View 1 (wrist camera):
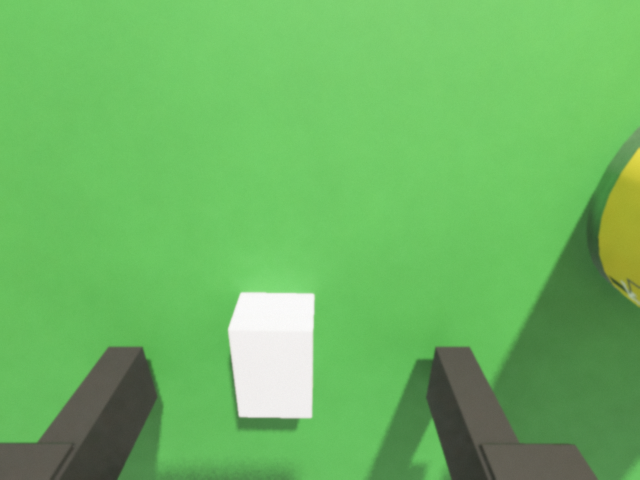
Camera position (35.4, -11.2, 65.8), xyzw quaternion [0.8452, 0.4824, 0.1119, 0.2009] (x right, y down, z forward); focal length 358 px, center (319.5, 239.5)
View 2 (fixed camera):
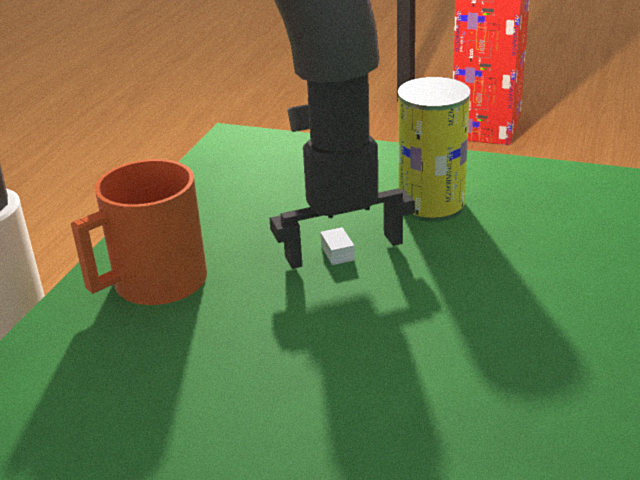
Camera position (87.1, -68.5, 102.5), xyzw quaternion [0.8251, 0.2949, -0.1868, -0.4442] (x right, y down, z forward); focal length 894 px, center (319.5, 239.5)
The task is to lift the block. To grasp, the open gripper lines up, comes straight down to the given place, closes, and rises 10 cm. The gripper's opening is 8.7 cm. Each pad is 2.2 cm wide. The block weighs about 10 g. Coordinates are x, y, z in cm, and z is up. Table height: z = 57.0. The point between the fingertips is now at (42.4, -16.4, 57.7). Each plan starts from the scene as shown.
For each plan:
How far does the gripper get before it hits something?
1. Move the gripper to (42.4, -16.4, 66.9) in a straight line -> All the way
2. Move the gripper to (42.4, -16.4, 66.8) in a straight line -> All the way
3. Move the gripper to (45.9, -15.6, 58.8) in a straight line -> All the way
